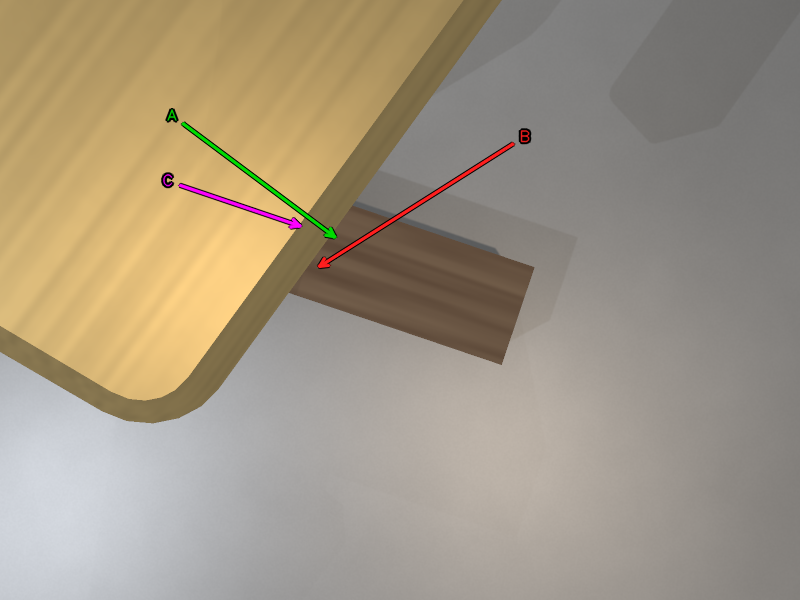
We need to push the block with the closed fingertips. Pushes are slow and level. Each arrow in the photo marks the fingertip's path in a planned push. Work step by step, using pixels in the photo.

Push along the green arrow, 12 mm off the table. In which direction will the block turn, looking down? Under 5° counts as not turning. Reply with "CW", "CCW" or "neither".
Center of mass: (386, 274)
Path: (183, 123) to (334, 236)
The line of the push goes through the center of mass.
That leaves almost no lever to turn it.
Answer: neither
